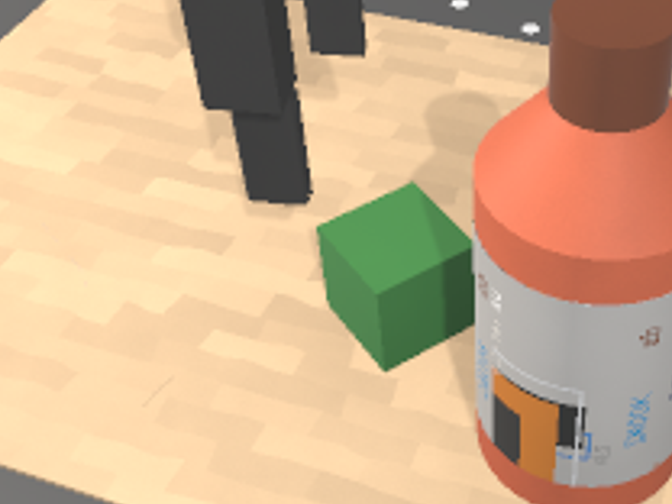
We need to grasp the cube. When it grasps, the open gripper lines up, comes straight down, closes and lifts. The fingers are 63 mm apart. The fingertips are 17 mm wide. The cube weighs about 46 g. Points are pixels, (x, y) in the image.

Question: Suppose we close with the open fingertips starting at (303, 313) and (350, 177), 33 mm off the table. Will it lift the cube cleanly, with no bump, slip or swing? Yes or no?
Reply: No
